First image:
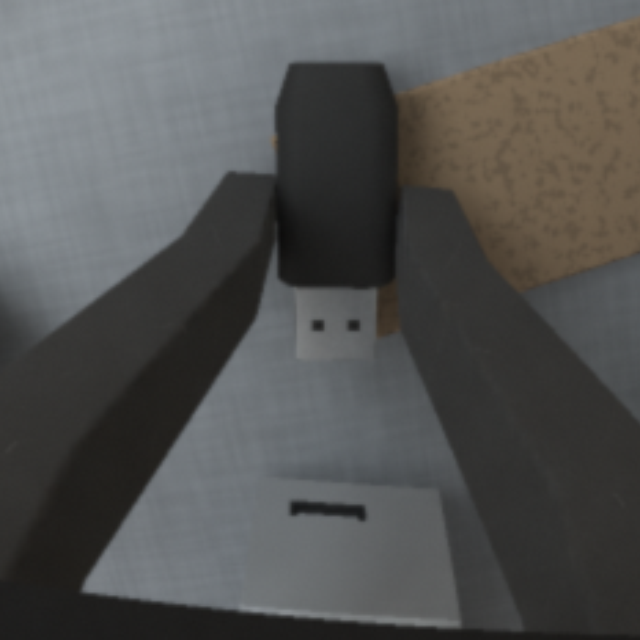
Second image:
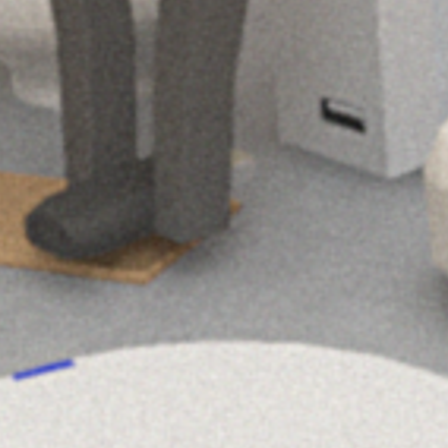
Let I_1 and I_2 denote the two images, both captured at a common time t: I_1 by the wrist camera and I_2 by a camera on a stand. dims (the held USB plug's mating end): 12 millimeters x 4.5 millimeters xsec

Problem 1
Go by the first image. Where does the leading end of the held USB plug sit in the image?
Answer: (336,355)
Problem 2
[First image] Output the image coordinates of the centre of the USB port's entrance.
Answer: (327,510)
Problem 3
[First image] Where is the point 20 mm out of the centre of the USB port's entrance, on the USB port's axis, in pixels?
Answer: (338,398)
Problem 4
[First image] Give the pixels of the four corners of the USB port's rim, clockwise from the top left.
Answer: (290,500), (365,505), (366,521), (288,515)
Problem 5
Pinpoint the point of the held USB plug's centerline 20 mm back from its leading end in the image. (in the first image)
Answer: (336,227)
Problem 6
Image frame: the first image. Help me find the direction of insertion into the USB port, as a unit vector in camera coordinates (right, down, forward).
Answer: [-0.06, 0.95, 0.32]
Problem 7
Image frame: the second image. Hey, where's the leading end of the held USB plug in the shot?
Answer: (232,159)
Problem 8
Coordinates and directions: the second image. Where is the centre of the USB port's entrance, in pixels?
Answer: (342,115)
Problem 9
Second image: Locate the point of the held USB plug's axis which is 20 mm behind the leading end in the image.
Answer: (150,193)
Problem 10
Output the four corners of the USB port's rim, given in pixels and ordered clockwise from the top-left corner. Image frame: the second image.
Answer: (319,95), (364,110), (365,135), (321,120)
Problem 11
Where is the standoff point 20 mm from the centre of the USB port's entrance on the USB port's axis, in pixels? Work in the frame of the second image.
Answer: (258,145)
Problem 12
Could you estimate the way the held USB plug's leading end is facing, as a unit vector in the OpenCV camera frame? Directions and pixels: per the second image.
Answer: [0.77, -0.29, 0.57]
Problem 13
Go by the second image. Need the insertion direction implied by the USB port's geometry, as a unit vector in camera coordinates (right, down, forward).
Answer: [0.81, -0.28, 0.52]
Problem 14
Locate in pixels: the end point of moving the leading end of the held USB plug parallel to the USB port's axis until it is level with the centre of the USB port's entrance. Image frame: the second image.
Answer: (345,118)
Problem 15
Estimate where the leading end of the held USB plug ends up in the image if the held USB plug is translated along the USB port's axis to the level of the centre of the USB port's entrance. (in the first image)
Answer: (322,509)
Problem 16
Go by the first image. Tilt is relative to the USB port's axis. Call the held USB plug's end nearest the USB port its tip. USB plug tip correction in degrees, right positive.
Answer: -4.2
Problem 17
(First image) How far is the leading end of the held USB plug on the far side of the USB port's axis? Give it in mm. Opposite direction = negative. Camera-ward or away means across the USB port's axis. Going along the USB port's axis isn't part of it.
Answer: 0
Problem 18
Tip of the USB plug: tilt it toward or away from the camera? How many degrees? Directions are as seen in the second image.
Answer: Toward, 3.9°
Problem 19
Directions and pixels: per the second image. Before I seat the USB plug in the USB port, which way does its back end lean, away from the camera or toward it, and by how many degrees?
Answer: Toward the camera, by 3.9 degrees.
